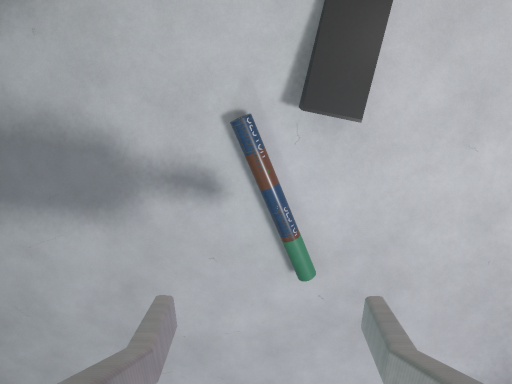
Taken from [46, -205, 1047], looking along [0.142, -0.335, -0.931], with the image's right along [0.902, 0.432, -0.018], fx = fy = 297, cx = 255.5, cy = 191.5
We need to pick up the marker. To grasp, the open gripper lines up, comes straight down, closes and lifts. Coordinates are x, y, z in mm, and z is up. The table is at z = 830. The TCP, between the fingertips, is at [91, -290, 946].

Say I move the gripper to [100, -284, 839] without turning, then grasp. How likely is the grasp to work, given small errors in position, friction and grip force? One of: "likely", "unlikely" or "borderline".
borderline
